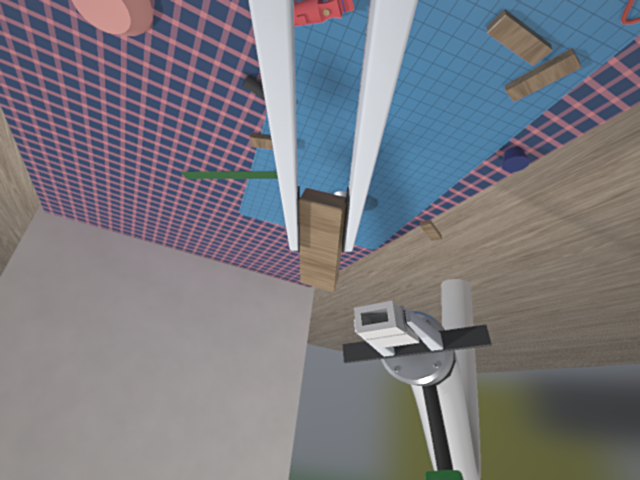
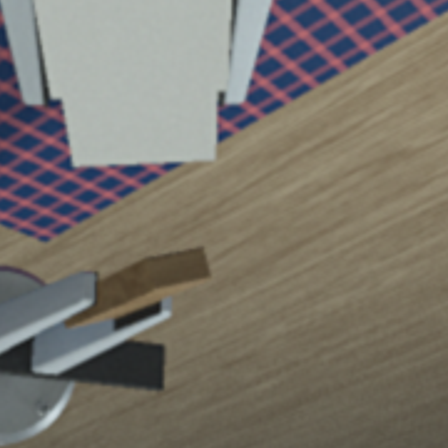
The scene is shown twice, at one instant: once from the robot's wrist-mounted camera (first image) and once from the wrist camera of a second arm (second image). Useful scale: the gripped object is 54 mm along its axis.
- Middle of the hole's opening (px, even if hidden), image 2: (143, 127)
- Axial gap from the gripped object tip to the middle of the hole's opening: 61.1 mm
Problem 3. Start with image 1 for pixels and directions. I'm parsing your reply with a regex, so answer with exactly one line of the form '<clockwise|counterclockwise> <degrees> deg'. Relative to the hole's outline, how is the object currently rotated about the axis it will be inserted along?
clockwise 18 deg
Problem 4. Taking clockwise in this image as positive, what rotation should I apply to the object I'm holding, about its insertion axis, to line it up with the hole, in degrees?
-18°
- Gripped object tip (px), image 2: (179, 268)
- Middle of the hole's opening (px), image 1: (374, 317)
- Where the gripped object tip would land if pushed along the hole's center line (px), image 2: (175, 101)
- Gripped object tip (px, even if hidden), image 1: (319, 281)
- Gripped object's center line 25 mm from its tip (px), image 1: (320, 248)
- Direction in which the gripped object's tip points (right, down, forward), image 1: [-0.03, 0.67, 0.74]
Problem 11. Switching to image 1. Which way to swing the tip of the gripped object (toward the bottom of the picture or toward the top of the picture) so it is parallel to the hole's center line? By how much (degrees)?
17° up
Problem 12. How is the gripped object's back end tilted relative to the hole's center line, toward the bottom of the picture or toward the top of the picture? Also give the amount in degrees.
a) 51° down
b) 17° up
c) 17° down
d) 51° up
b
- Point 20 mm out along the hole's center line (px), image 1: (362, 309)
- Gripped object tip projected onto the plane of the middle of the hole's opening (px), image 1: (363, 309)
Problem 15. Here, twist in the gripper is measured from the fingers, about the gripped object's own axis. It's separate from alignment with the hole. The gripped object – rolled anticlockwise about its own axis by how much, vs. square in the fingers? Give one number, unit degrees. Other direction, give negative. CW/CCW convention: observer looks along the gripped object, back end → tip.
-18
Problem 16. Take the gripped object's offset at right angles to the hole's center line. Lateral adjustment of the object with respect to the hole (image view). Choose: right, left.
Right
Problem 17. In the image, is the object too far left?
Yes
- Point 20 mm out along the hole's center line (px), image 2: (147, 190)
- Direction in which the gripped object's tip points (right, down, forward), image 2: [0.43, -0.39, -0.81]
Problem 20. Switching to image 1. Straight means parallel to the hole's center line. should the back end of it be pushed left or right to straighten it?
left
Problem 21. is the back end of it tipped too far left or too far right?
right
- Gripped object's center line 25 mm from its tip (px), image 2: (133, 289)
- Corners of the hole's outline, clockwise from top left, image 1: (360, 312), (386, 308), (388, 321), (361, 326)
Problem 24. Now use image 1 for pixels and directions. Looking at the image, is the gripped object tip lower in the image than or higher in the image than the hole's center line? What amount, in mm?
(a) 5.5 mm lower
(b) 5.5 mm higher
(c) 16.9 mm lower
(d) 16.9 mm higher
b
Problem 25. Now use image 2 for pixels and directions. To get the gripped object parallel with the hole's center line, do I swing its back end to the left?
No
